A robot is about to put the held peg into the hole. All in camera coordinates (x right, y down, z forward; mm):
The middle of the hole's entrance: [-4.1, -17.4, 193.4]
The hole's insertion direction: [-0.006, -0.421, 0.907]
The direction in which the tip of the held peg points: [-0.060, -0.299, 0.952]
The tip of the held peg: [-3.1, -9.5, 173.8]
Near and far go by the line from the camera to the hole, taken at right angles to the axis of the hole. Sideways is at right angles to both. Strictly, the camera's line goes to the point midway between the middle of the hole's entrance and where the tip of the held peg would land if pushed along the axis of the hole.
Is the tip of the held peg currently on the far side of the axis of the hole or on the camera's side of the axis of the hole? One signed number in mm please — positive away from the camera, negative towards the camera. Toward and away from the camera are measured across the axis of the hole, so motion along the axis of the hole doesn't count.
-1.2
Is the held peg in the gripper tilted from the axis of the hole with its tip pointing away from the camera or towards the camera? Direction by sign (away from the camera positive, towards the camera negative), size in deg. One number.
8
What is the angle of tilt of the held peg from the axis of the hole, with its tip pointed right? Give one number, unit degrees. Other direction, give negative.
-3
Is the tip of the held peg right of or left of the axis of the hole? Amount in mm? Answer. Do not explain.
0.8 mm right
